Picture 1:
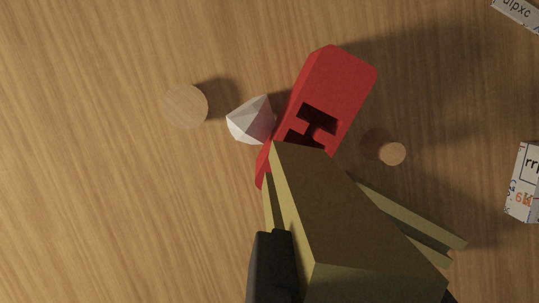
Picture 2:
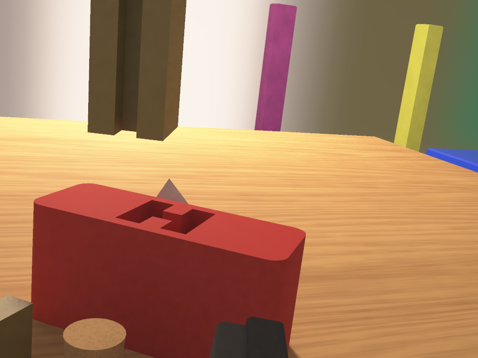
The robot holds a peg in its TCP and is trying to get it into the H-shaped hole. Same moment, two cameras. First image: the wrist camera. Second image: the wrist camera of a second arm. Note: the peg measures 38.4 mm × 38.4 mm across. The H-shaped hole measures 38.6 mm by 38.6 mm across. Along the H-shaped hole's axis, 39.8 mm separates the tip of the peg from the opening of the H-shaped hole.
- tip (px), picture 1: (291, 169)
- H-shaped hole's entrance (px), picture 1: (312, 132)
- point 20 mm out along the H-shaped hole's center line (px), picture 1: (316, 136)
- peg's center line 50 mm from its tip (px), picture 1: (304, 196)
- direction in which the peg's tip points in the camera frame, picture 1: [-0.06, -0.27, 0.96]
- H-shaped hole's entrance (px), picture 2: (167, 215)
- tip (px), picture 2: (135, 129)
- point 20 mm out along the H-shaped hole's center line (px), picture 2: (170, 178)
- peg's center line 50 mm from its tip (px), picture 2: (139, 32)
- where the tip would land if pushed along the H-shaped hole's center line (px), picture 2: (130, 200)
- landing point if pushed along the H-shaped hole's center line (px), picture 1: (287, 155)
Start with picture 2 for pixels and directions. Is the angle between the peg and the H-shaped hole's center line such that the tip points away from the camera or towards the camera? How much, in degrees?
away, 2°
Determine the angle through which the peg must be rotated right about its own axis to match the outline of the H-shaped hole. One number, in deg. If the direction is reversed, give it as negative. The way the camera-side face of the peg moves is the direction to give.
-15
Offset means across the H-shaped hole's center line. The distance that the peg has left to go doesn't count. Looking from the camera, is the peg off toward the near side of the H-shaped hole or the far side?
Far side
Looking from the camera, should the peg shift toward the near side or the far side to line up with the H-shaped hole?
Near side
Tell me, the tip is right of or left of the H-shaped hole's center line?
left
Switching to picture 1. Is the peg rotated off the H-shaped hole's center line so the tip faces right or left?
left
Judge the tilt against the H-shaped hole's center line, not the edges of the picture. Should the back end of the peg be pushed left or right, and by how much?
Left, 2°
